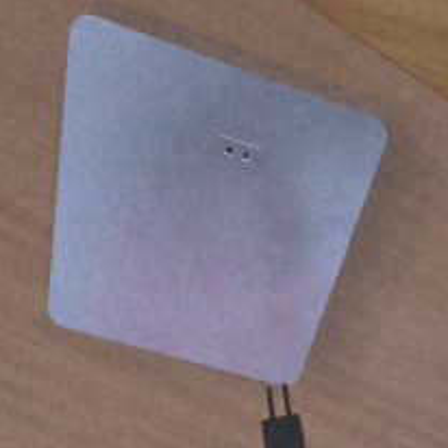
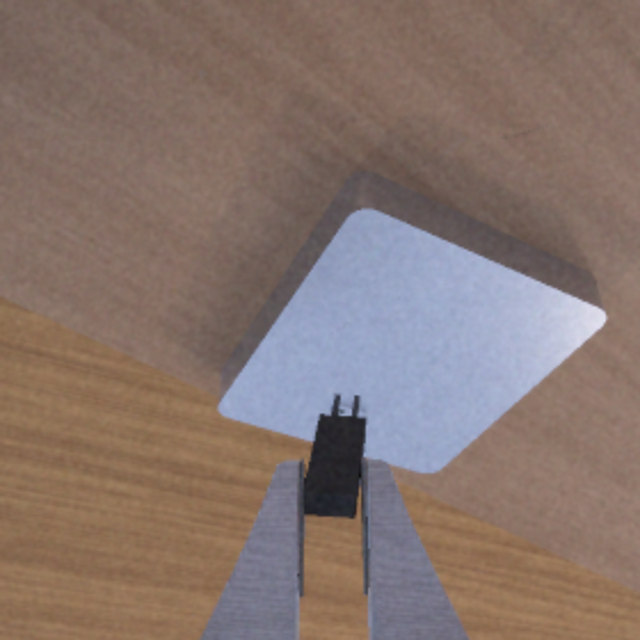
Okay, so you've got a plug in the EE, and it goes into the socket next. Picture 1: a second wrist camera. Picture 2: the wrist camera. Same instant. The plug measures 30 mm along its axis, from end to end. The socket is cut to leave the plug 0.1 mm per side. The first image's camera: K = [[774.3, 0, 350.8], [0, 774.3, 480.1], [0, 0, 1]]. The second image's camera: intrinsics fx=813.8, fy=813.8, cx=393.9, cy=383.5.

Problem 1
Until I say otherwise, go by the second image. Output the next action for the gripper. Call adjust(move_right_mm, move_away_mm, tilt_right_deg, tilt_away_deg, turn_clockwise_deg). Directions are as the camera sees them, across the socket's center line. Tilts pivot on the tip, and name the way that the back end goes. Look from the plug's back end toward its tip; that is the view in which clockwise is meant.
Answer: adjust(0.0, 40.2, 6, 19, 28)
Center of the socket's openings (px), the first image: [237, 153]
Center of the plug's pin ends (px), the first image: [276, 386]
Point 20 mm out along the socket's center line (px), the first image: [226, 197]
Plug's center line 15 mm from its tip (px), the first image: [285, 445]
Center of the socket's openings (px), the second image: [348, 414]
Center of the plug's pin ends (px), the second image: [347, 396]
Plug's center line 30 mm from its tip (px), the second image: [329, 505]
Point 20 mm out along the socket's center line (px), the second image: [349, 485]
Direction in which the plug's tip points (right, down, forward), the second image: [0.04, -0.53, 0.85]
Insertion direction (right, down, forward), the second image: [-0.05, -0.78, 0.63]
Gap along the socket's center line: 26.2 mm
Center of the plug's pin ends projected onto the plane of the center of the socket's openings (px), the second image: [345, 294]
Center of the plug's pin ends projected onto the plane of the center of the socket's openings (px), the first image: [284, 318]
